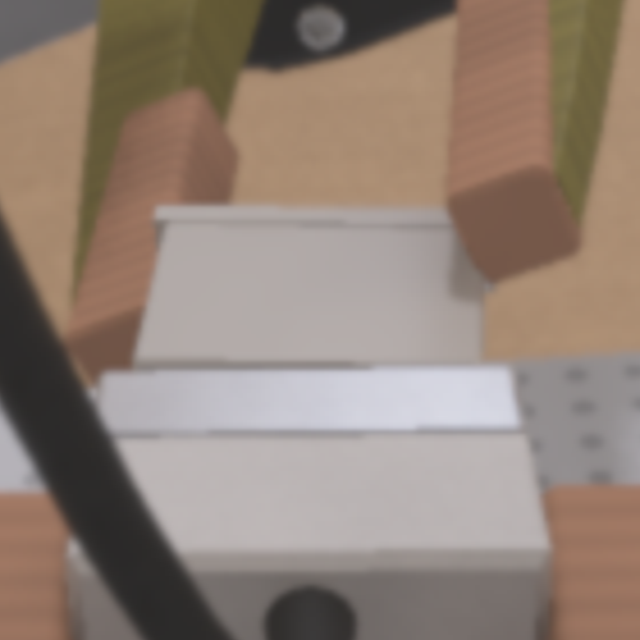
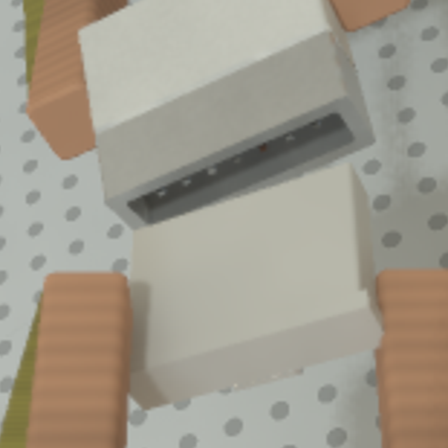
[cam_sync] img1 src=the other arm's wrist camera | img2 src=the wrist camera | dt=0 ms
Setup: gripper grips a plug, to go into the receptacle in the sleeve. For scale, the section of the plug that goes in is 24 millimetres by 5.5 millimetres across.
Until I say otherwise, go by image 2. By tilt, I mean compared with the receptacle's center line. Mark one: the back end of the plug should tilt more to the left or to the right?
right
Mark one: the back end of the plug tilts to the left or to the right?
left
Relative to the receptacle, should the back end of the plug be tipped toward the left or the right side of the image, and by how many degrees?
Toward the right side, 8.5 degrees
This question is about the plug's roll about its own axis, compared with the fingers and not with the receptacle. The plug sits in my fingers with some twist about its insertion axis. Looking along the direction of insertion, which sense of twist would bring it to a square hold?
Clockwise
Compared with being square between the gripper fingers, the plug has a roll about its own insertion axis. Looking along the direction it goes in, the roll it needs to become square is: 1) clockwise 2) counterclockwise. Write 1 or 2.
1
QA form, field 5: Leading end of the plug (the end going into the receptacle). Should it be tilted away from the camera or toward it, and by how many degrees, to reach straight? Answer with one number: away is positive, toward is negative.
-9.7°
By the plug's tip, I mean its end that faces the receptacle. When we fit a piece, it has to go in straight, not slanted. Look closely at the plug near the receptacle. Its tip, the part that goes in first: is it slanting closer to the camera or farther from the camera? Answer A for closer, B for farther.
B
